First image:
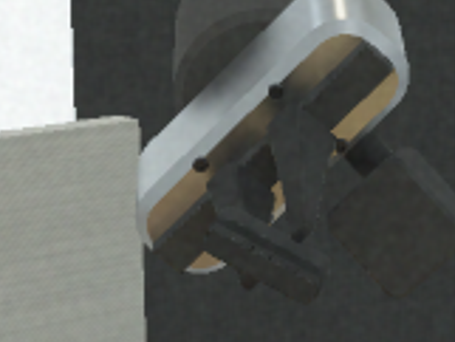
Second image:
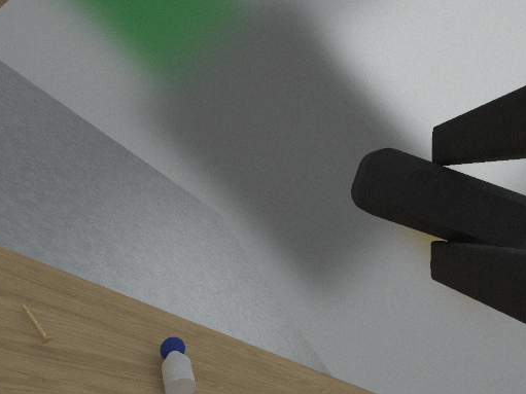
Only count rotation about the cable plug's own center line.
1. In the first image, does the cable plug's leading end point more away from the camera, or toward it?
toward
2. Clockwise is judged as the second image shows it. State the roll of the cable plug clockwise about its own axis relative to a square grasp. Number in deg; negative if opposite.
18
